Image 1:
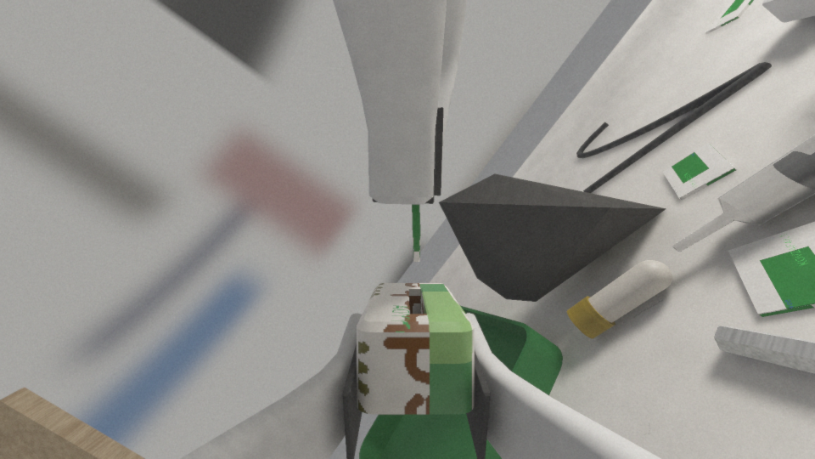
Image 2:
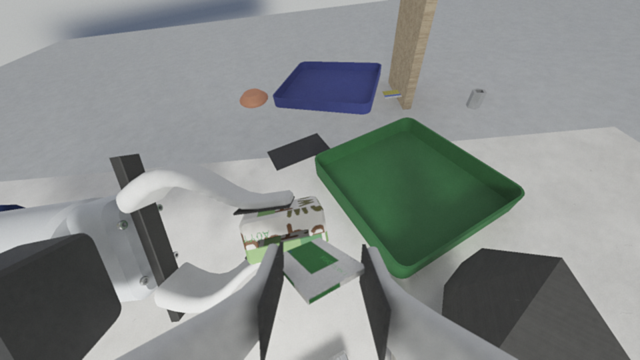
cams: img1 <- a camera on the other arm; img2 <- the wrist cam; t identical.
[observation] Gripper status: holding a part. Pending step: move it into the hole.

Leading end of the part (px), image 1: [416, 251]
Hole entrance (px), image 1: [416, 298]
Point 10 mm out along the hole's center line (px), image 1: [416, 261]
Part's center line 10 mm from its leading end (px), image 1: [415, 220]
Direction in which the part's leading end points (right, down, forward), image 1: [0.01, 0.93, -0.36]
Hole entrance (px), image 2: [283, 238]
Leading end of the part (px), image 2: [297, 248]
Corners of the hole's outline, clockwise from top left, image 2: [257, 240], [308, 229], [309, 236], [258, 247]
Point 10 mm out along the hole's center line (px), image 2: [284, 248]
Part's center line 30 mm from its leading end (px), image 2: [336, 281]
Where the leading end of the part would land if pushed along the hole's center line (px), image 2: [295, 236]
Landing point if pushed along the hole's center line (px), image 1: [416, 293]
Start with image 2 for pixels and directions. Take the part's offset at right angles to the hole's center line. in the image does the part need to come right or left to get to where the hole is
left
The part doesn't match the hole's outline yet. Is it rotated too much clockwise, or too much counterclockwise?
It's rotated too much clockwise.
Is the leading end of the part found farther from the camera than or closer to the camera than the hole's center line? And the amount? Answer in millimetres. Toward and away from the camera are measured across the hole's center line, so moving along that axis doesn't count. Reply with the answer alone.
Closer, 0.3 mm
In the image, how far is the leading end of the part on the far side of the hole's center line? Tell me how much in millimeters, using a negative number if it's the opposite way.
-0.3
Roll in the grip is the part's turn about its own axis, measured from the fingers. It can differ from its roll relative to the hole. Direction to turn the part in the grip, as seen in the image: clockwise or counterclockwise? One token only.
clockwise
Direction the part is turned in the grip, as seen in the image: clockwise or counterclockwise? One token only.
counterclockwise
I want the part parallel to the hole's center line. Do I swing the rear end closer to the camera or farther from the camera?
Farther
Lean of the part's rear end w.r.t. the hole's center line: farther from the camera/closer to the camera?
Closer
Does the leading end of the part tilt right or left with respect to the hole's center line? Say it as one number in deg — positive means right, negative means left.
-22
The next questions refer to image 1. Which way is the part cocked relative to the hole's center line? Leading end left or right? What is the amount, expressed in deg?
Right, 2°
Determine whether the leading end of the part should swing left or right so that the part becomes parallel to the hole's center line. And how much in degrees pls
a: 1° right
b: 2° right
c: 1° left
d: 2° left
d
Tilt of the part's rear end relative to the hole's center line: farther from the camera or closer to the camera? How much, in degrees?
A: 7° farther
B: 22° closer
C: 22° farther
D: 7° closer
C
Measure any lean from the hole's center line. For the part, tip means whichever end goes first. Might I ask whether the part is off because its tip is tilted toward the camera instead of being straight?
Yes
